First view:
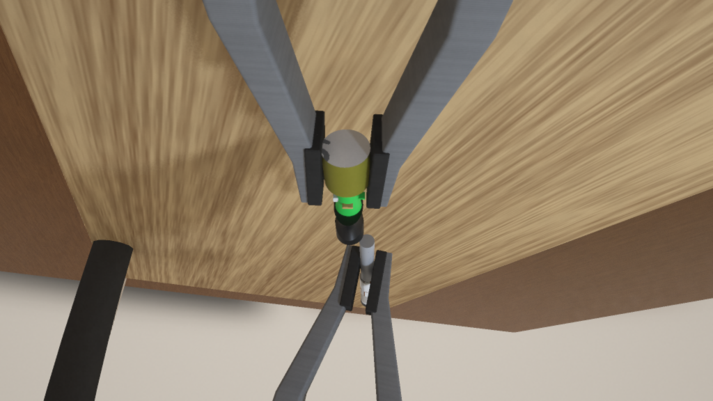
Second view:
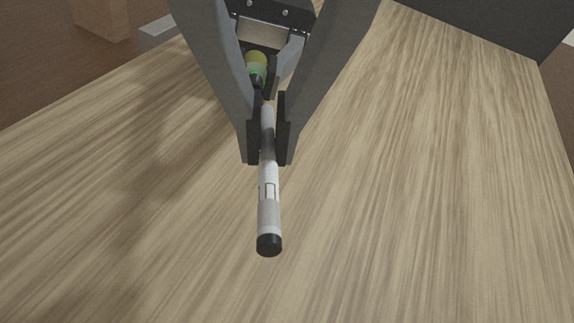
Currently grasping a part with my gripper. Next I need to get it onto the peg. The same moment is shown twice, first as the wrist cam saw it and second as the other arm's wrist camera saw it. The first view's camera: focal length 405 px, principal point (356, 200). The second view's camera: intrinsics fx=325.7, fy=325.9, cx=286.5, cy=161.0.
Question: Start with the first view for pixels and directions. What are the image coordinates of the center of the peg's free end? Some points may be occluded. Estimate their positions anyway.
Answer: (366, 241)
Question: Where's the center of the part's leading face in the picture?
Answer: (350, 233)
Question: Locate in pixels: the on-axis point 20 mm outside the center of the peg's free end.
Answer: (366, 221)
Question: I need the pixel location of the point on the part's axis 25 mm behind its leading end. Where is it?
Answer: (348, 206)
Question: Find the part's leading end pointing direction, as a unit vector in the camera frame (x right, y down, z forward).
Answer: [0.01, 0.54, 0.84]
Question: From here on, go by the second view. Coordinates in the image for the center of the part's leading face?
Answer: (251, 110)
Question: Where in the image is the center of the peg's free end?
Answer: (267, 109)
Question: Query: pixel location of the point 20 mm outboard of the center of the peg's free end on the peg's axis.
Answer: (266, 91)
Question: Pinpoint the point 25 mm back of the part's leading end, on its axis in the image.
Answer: (252, 89)
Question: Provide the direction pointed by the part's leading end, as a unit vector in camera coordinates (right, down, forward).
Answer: [0.04, 0.66, -0.75]
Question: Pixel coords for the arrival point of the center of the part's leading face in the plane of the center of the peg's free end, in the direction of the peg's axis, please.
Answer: (251, 112)
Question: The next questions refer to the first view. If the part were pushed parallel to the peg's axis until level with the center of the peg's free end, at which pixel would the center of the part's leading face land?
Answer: (350, 234)
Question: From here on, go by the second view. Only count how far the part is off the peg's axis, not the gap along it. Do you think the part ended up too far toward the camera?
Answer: No
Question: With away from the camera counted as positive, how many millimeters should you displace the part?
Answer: -2 mm
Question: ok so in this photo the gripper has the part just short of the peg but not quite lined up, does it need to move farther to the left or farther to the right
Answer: farther to the right
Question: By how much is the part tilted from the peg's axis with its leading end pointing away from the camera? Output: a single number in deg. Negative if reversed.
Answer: -1
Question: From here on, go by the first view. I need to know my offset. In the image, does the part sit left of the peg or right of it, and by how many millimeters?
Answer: Left of it, 8 mm
